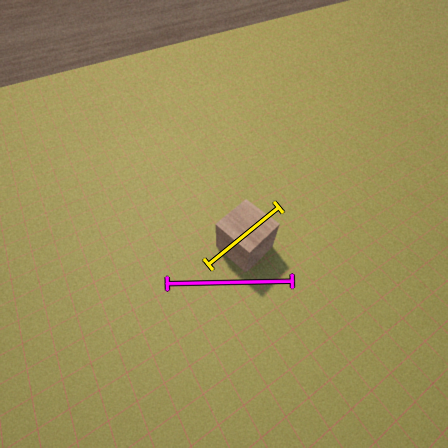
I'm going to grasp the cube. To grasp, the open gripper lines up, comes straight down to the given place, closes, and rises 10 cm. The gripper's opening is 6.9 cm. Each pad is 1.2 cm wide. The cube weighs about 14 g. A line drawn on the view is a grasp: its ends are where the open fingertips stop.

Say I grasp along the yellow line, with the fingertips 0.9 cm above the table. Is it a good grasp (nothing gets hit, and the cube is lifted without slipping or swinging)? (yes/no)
yes
